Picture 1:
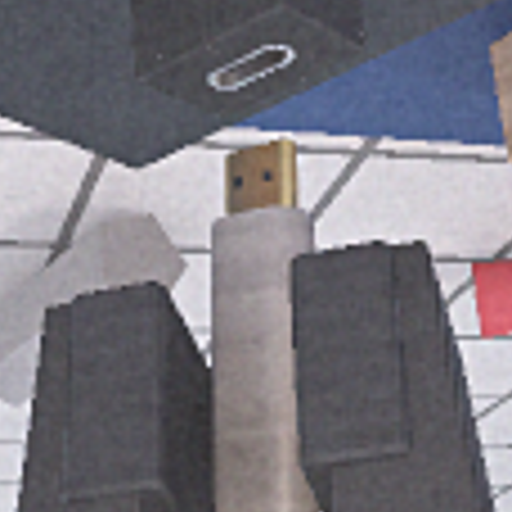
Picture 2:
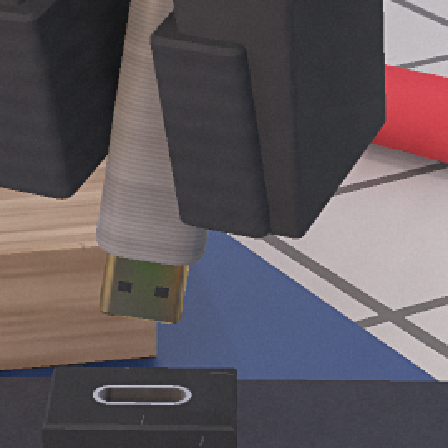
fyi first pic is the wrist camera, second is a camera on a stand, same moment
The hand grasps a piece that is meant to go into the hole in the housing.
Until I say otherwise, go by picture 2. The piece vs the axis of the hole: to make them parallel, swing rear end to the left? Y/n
yes

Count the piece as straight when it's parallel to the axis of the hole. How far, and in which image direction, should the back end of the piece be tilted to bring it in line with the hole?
9° to the left

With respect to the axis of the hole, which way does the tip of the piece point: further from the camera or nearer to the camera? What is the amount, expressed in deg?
4 deg nearer

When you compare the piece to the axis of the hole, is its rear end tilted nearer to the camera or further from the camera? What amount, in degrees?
4 deg further

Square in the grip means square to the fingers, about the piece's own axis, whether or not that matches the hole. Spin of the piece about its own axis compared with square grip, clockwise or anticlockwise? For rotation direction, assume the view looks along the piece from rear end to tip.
anticlockwise
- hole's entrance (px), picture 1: [250, 67]
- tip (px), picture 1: [260, 147]
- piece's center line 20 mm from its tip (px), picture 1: [264, 353]
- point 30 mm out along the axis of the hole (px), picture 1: [278, 356]
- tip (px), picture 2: [138, 315]
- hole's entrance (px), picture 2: [142, 395]
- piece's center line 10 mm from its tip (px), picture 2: [153, 222]
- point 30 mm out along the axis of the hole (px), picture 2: [137, 118]
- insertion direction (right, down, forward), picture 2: [0.00, 0.91, 0.41]
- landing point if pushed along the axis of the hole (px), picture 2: [140, 394]
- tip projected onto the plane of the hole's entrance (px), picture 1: [252, 66]
